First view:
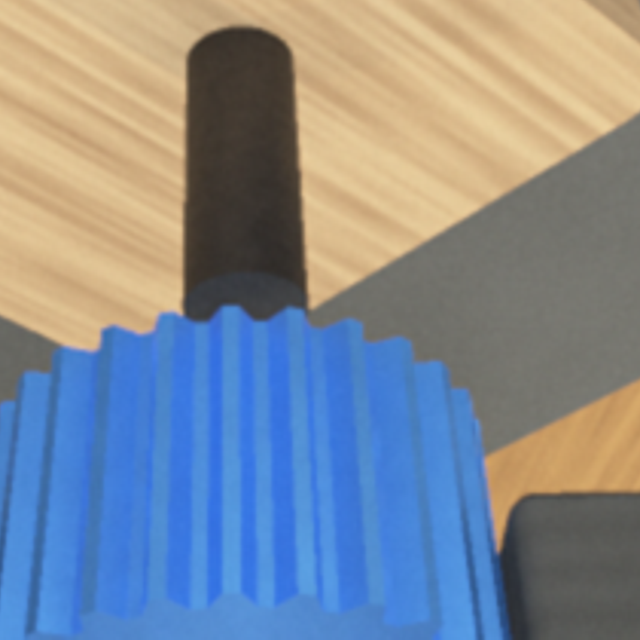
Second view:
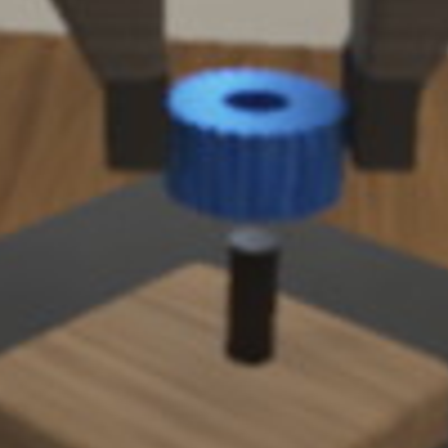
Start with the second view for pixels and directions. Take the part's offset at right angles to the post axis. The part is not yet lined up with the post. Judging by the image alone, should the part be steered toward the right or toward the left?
Toward the right
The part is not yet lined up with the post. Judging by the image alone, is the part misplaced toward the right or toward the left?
Toward the left
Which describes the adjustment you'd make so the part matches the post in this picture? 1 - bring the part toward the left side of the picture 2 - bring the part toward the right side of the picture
2
